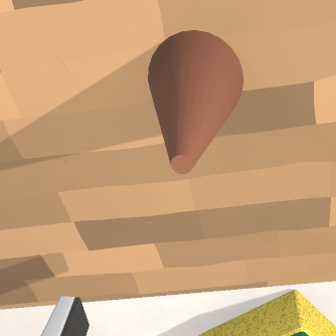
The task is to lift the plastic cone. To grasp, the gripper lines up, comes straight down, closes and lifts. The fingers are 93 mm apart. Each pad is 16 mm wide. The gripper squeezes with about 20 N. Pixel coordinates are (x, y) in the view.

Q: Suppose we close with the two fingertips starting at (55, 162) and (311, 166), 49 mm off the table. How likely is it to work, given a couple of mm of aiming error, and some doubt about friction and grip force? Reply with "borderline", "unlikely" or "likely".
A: borderline
